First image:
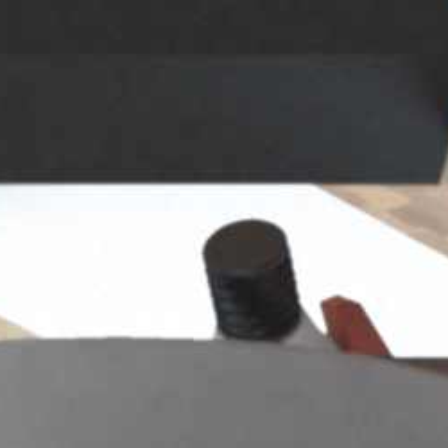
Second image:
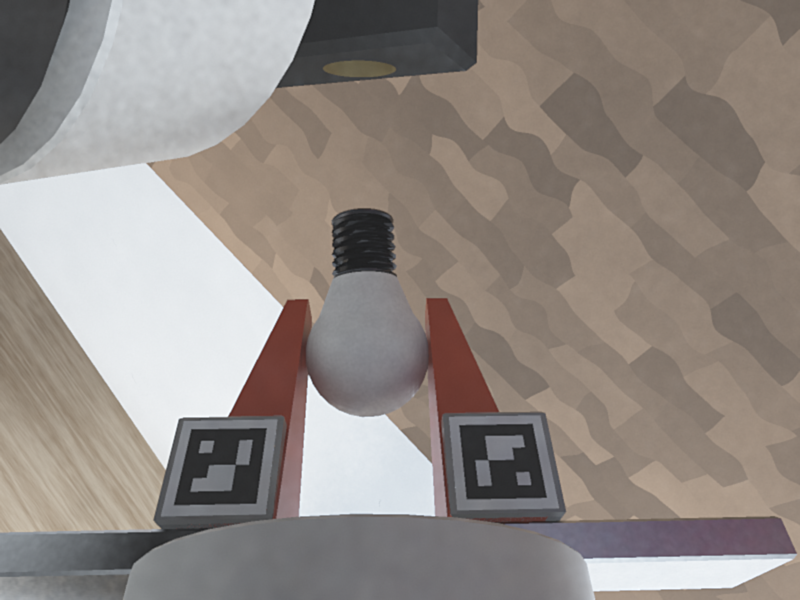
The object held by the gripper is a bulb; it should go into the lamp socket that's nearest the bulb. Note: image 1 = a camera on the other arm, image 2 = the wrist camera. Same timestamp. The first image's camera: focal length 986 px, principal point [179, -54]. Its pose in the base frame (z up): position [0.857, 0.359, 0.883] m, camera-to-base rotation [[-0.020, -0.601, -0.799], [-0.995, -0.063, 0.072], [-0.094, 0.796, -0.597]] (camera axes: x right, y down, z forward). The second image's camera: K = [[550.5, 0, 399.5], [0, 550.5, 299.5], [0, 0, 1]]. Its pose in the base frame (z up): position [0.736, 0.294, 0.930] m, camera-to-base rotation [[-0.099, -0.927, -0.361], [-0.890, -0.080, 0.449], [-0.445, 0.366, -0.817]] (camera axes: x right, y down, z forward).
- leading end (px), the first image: [244, 243]
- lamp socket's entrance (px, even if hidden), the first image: [243, 94]
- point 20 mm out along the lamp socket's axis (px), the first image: [237, 183]
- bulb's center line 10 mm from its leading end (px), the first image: [255, 297]
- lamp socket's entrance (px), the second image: [359, 69]
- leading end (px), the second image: [362, 219]
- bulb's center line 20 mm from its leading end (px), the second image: [366, 308]
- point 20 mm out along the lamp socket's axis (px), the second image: [361, 165]
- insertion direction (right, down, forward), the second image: [0.00, -0.98, -0.18]
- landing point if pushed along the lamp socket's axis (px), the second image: [360, 66]
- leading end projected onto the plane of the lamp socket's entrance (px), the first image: [254, 109]
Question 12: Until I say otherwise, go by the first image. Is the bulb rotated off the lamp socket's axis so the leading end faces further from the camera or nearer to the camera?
further
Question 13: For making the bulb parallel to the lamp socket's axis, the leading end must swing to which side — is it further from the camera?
no
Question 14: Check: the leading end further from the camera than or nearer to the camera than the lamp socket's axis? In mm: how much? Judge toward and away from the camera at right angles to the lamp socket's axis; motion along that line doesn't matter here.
2 mm nearer
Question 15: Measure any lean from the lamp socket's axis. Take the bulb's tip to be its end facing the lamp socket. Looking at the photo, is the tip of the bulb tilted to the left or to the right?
To the left.
